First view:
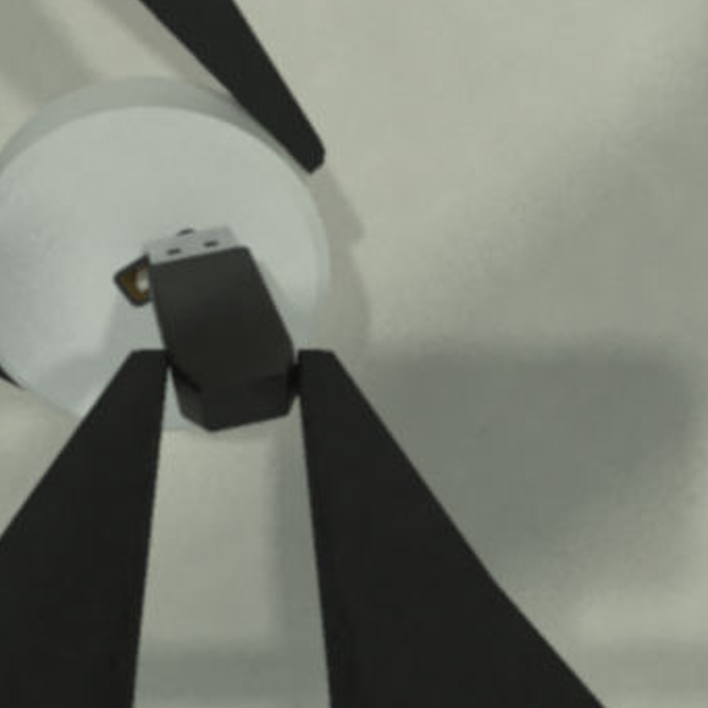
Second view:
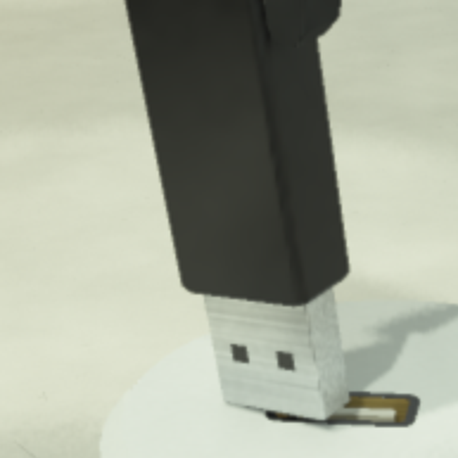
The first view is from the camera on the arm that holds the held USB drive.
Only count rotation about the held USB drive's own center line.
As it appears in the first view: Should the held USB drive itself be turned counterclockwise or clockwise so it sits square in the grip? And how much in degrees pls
clockwise, 9°
